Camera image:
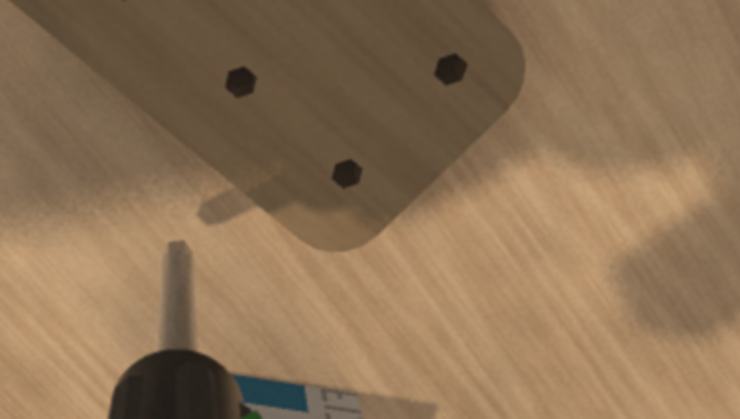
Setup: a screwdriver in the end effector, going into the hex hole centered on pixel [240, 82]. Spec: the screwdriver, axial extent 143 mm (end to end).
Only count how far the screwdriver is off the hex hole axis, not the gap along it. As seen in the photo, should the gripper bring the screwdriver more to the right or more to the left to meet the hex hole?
It should bring it more to the right.

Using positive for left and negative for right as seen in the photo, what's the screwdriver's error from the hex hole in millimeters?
+13.0 mm

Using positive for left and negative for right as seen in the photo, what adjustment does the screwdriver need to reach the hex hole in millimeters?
-13.0 mm

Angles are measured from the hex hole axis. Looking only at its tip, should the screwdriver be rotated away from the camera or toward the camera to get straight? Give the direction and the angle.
Toward the camera, 11°

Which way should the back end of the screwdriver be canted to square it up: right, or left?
It should be canted left.

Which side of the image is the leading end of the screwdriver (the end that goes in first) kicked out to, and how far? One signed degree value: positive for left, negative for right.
2°

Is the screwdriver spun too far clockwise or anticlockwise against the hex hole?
clockwise

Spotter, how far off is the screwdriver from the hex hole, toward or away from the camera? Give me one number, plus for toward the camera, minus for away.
-34.0 mm
